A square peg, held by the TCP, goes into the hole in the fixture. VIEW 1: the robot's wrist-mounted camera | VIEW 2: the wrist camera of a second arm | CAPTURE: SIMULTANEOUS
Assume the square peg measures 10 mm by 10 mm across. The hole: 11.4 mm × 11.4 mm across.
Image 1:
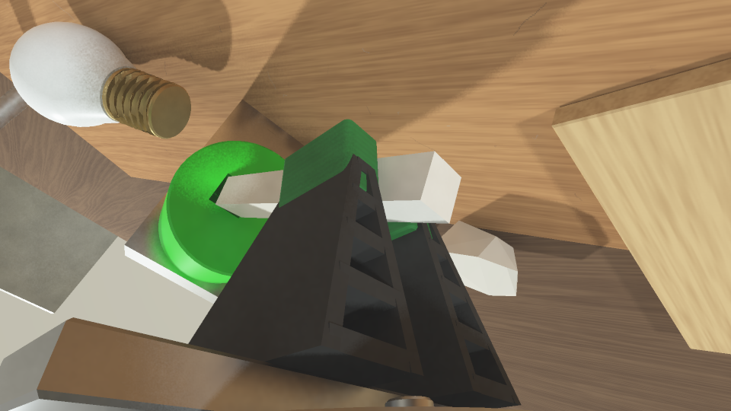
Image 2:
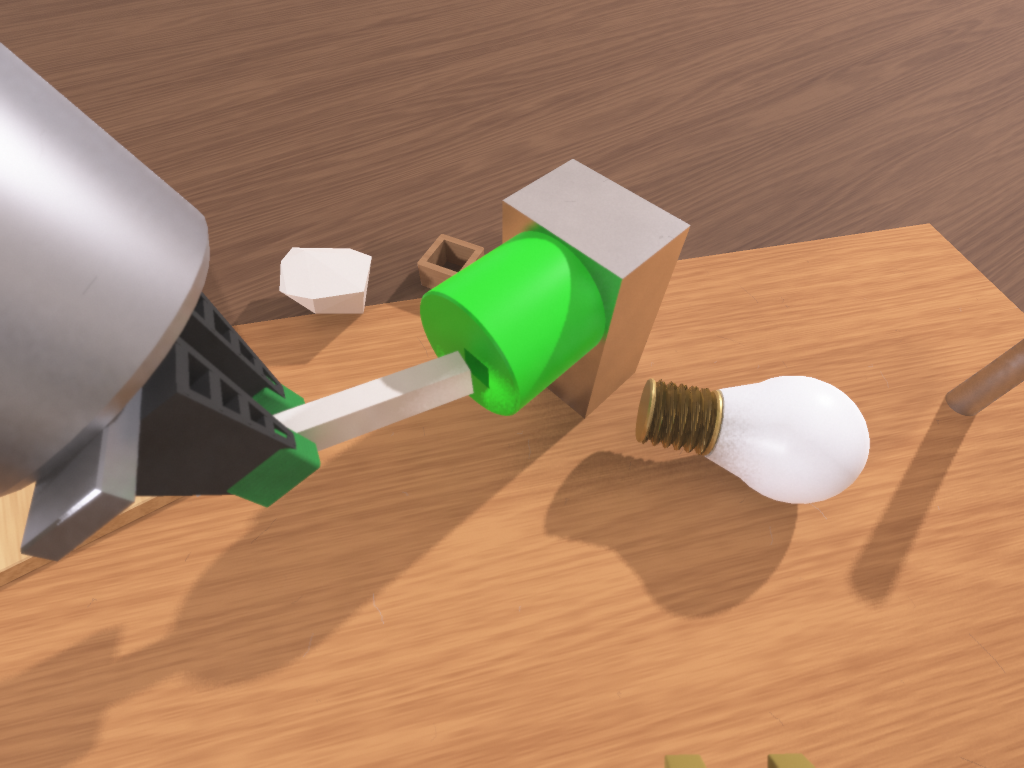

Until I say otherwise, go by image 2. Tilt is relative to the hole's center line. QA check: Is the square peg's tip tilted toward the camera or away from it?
The tip is tilted 8° toward the camera.
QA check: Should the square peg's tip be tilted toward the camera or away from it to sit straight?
The tip should be tilted 8° away from the camera.
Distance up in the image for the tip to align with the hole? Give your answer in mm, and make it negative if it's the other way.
-1.3
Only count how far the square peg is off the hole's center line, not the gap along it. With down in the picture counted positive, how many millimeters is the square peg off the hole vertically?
-1.3 mm
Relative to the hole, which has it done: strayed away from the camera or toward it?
toward
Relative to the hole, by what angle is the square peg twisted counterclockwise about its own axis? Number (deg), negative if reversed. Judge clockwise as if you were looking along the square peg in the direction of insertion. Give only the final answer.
+11
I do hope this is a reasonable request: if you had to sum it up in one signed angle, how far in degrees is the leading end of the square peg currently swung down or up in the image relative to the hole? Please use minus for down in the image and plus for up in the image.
-17°
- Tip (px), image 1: [235, 197]
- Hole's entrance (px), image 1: [233, 195]
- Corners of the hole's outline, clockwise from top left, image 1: [228, 173], [256, 192], [238, 218], [208, 199]
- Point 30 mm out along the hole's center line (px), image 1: [257, 169]
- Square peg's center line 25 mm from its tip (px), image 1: [276, 195]
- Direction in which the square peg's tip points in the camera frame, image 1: [-0.71, 0.01, 0.70]
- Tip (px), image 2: [465, 372]
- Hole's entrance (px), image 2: [476, 368]
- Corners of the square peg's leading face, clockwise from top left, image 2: [457, 350], [470, 370], [473, 393], [461, 373]
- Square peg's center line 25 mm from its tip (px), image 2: [389, 399]
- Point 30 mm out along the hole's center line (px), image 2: [402, 425]
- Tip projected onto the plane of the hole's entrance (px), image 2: [475, 364]
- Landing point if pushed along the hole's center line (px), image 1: [232, 200]
